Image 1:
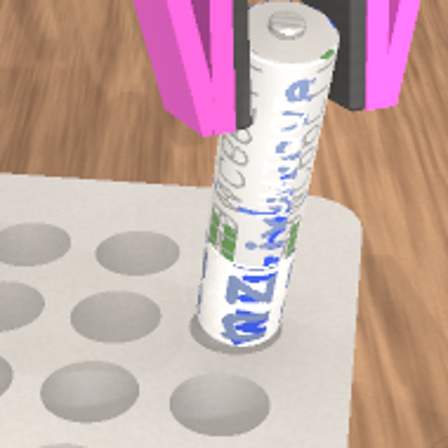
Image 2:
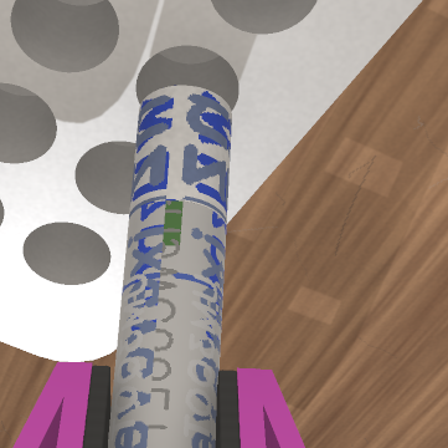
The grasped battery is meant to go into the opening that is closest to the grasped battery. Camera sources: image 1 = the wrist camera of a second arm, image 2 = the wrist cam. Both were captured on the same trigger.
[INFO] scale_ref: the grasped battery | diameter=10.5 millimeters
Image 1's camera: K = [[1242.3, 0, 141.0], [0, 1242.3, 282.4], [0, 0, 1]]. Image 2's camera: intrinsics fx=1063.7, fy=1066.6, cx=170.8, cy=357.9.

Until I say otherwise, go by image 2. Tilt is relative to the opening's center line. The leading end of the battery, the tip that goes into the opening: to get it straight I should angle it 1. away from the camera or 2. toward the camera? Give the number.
1

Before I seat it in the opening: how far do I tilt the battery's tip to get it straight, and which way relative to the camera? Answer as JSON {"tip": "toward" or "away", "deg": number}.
{"tip": "away", "deg": 16}

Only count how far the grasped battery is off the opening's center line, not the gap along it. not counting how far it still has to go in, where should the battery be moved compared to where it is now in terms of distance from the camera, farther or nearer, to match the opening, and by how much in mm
nearer, 1.1 mm

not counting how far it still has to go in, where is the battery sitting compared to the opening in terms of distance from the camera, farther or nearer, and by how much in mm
farther, 1.1 mm

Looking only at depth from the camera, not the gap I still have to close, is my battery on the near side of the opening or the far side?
It's on the far side.
